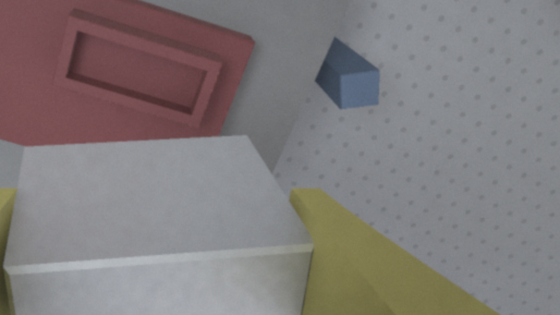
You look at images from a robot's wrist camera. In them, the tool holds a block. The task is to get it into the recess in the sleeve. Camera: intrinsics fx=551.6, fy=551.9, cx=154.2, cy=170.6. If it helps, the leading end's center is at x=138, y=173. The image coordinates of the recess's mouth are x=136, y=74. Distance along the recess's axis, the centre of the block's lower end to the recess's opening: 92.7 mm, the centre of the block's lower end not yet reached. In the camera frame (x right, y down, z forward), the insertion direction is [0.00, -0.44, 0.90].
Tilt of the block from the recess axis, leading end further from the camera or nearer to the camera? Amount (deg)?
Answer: nearer, 2°

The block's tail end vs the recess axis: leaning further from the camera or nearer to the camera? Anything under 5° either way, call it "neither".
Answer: neither
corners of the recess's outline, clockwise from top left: x=77, y=30, x=207, y=71, x=191, y=115, x=65, y=77
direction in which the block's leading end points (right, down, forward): [-0.13, -0.48, 0.87]
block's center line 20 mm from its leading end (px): x=147, y=218
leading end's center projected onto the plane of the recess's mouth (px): x=144, y=70
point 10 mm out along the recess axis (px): x=135, y=81

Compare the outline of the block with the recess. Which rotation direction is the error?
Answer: Counterclockwise

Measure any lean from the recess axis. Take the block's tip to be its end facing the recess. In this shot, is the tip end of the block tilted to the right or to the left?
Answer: It's tilted to the left.

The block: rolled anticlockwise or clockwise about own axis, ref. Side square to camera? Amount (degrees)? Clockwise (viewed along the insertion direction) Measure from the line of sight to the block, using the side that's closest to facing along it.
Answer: clockwise, 10°

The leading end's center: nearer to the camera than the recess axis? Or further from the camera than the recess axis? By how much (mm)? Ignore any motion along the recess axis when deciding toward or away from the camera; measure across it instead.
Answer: nearer, 1.9 mm

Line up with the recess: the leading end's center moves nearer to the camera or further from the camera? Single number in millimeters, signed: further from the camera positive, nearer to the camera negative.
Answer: 1.9
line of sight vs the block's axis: 30°

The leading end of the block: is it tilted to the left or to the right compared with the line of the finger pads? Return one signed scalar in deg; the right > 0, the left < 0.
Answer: -7
